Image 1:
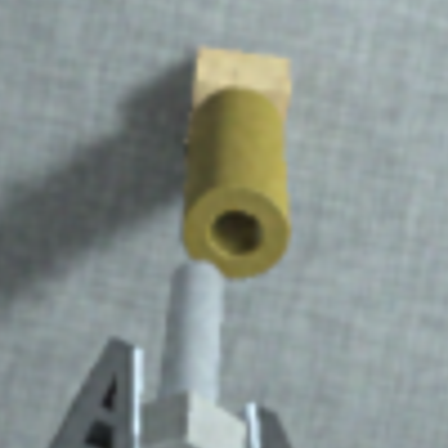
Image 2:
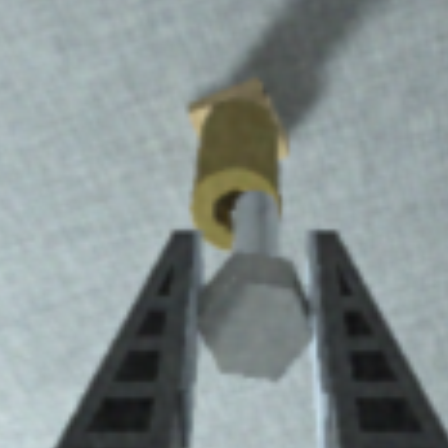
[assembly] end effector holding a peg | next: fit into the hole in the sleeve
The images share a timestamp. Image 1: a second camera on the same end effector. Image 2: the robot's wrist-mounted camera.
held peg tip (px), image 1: (197, 282)
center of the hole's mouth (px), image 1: (235, 234)
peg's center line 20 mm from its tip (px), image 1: (189, 363)
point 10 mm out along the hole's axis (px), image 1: (235, 266)
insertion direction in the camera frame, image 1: [0.05, -0.38, 0.92]
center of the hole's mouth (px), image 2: (235, 210)
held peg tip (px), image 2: (256, 211)
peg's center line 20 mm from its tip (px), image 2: (255, 257)
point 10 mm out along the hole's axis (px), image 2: (234, 233)
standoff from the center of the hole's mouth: 11 mm
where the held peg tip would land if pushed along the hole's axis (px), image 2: (256, 186)
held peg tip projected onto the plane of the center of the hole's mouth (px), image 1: (199, 246)

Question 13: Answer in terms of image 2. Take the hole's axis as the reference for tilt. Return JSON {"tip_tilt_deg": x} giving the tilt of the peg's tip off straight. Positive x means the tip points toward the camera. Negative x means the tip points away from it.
{"tip_tilt_deg": -3}

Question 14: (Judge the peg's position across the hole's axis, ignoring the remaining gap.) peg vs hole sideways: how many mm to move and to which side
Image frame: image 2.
4 mm, left

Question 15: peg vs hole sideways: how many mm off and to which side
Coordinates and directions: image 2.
4 mm, right

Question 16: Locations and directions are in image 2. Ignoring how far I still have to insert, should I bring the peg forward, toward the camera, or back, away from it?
I should bring it back.

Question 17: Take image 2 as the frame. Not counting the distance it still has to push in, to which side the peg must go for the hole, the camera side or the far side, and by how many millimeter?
To the far side, 5 mm.
